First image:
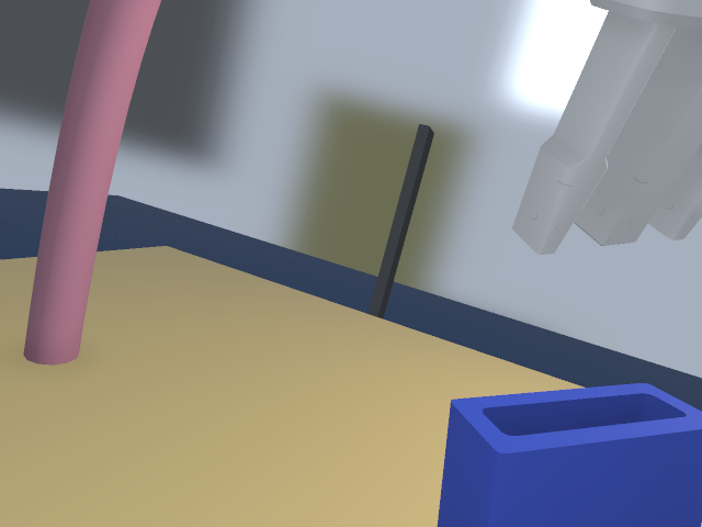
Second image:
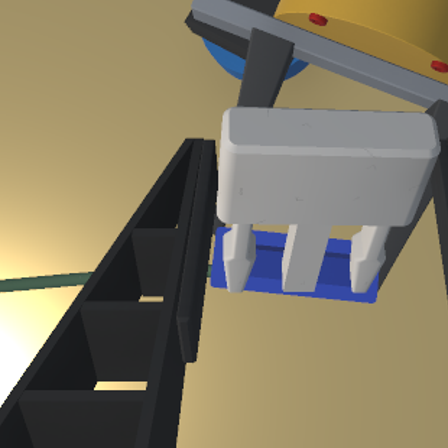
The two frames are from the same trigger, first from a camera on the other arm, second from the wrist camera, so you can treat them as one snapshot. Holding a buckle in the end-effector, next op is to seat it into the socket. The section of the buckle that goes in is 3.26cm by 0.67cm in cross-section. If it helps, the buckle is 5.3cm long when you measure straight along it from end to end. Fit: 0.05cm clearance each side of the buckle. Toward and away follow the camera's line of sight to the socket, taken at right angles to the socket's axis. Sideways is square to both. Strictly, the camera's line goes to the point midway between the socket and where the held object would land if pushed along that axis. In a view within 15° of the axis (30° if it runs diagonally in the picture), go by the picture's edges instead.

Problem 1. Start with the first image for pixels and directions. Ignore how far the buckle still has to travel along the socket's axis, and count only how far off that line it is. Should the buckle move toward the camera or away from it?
toward
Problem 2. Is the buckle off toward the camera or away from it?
away
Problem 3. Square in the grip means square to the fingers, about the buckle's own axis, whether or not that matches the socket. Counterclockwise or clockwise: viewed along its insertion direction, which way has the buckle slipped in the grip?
It has slipped counterclockwise in the grip.
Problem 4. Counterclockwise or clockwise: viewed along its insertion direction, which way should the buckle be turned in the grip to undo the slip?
It should be turned clockwise in the grip.
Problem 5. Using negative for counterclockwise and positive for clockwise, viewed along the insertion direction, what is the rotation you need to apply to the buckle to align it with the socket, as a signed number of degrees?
+6.6°
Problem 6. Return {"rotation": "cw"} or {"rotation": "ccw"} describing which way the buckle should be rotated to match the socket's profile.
{"rotation": "cw"}
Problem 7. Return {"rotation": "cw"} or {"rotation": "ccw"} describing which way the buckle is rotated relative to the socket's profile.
{"rotation": "ccw"}
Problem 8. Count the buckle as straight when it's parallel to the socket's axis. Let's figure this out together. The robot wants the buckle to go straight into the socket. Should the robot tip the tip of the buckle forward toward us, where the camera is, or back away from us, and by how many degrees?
Forward toward us, 21.1 degrees.
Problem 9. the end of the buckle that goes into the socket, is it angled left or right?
left
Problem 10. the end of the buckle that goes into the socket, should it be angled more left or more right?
right
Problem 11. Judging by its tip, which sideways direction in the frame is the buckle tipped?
Left
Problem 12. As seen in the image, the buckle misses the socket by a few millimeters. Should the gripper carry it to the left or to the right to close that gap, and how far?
To the right, 2 mm
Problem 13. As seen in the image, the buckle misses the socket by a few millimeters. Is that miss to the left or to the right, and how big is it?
To the left, 2 mm
